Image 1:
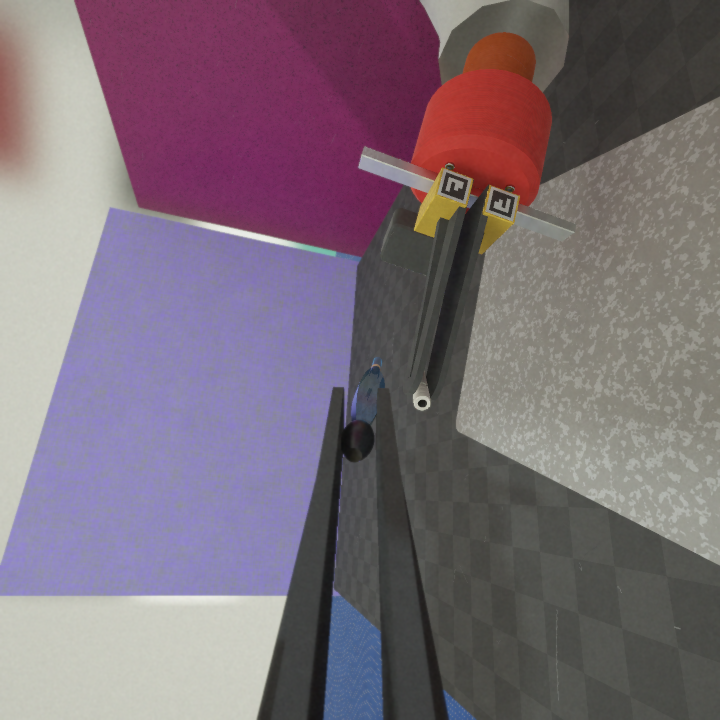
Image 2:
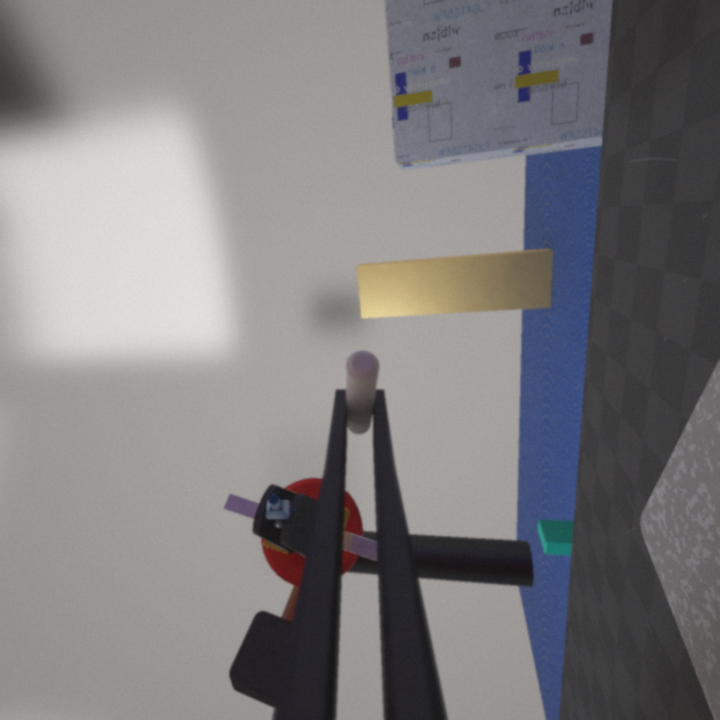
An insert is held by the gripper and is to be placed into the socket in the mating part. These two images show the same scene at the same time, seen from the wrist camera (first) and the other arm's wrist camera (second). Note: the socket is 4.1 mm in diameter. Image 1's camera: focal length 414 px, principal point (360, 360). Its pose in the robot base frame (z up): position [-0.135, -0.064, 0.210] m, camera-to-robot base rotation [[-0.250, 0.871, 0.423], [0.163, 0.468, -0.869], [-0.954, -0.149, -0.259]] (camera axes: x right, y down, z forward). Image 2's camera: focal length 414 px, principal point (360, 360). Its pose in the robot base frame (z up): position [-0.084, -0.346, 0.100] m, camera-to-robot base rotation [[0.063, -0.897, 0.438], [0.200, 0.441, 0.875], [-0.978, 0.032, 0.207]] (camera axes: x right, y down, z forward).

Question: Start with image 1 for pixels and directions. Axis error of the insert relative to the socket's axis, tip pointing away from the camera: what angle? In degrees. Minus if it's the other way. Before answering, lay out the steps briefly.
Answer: If it were straight, the insert would be seen about 25° from end-on
It's seen about 23° from end-on
Its back end leans 25 - 23 = 2° nearer to the camera, so its tip points further from the camera
So: 2
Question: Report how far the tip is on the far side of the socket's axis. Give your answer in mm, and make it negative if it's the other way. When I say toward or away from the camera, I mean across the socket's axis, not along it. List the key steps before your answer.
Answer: Image 1: tip at (377, 360), socket at (422, 403)
Image 2: tip at (273, 499), socket at (358, 423)
Let g be the gap along the axis, d the offset away from image 1's camera, and s the offset to the right in image 1
s ≈ -17.4 mm
In image 1 it looks -19.2 mm out along the axis: 0.52 g + 0.85 d + 0.07 s = -19.2
In image 2 it looks 27.8 mm out along the axis: 0.3 g - 0.89 d + 0.34 s = 27.8
Solving: g = 17.6 mm, d = -31.9 mm
So: -31.9
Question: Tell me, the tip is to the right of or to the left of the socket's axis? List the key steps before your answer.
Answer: Tip at (377, 360), socket at (422, 403)
Gap along the axis ≈ 17.9 mm
Pushed straight in, it lands at (378, 343)
Its miss has a component of 38.9 px to the left
Scale that way ≈ 2.23 px/mm
Offset = 38.9 / 2.23 = 17.4 mm
So: left
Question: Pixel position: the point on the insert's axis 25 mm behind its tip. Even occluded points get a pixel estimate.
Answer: (370, 388)
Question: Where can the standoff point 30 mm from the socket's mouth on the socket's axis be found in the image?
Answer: (428, 442)
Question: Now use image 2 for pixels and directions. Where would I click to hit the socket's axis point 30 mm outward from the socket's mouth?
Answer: (357, 446)
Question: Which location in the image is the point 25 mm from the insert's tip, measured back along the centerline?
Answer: (277, 508)
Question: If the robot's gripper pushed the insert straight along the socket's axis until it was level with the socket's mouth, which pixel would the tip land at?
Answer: (263, 491)
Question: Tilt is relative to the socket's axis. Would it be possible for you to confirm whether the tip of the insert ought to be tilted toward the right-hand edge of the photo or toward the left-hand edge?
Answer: It ought to be tilted toward the left-hand edge.
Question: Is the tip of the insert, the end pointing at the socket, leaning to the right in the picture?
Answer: Yes
